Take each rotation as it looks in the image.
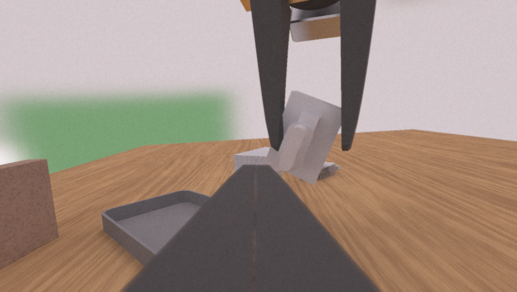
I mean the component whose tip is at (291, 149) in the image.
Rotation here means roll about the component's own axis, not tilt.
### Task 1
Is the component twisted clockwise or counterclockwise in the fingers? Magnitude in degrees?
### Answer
clockwise, 25°
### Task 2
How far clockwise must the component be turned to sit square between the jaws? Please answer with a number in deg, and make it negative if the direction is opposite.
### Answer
-25
